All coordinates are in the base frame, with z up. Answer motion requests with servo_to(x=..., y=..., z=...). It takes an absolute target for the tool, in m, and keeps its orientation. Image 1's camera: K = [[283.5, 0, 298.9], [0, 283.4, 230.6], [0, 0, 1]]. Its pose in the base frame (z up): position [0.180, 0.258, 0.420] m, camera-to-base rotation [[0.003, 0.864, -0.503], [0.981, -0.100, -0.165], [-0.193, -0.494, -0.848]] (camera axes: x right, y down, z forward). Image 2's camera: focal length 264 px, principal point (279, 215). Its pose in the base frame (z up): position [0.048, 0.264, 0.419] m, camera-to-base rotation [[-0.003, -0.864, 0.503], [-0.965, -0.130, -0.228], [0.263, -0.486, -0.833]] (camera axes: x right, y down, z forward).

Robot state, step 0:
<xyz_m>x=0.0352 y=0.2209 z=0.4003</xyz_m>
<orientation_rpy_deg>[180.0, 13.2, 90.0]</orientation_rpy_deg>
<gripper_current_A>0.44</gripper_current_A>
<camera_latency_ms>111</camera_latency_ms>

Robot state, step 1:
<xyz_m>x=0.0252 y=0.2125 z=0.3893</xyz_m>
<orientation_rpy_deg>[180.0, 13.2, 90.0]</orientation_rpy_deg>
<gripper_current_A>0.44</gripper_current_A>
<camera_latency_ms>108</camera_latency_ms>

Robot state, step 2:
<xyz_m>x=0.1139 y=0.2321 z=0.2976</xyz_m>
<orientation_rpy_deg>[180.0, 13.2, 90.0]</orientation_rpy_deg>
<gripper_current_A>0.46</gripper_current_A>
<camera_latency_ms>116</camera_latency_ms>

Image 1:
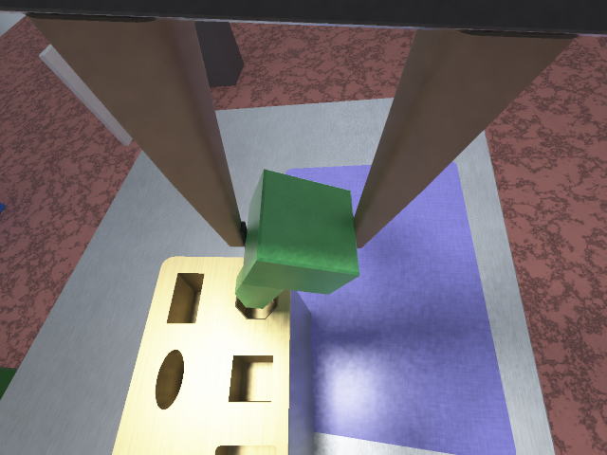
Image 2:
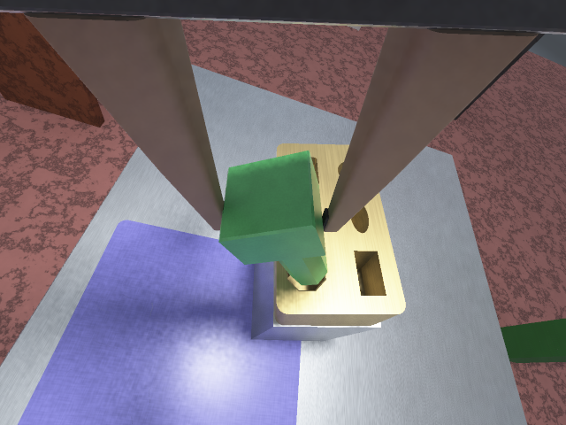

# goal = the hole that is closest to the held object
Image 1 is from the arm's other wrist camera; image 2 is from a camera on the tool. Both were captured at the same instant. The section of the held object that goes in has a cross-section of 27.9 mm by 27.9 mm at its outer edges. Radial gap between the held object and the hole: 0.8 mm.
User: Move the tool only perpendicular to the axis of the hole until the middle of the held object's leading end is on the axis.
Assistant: servo_to(x=0.1157, y=0.2320, z=0.2976)

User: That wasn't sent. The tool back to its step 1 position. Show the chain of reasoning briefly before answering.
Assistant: Now at x=0.1139 y=0.2321 z=0.2976
Move by x=-0.0887 y=-0.0196 z=0.0917
x: 0.1139 - 0.0887 = 0.0252
y: 0.2321 - 0.0196 = 0.2125
z: 0.2976 + 0.0917 = 0.3893
=> servo_to(x=0.0252, y=0.2125, z=0.3893)
